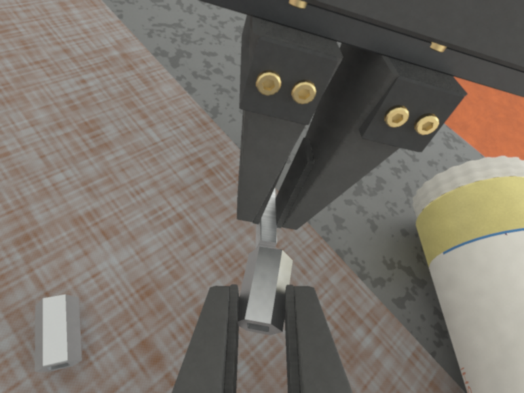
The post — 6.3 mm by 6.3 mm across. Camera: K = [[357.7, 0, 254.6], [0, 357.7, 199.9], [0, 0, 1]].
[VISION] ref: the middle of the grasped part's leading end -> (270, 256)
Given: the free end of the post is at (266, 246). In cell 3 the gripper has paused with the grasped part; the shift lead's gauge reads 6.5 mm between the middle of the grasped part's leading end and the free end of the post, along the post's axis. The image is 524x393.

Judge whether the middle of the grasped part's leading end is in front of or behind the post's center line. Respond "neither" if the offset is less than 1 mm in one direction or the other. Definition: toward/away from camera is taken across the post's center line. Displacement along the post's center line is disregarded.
In front

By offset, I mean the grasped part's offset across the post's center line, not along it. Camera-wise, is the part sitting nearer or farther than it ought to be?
nearer

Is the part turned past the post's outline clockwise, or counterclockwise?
counterclockwise

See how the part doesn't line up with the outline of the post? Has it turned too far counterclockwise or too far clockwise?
counterclockwise

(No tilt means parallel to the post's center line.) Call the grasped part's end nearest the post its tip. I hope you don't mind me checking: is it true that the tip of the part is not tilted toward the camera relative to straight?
No

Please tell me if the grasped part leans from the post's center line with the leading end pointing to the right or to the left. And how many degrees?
Right, 10°

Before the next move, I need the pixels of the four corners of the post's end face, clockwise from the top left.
(260, 240), (277, 243), (272, 251), (255, 249)

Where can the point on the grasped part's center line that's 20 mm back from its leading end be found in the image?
(260, 314)

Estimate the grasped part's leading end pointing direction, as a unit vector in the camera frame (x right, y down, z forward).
[0.18, -0.82, 0.55]

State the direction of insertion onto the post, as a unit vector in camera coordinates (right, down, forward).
[0.01, -0.77, 0.64]

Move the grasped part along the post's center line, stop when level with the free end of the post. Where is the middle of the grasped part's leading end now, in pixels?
(270, 240)
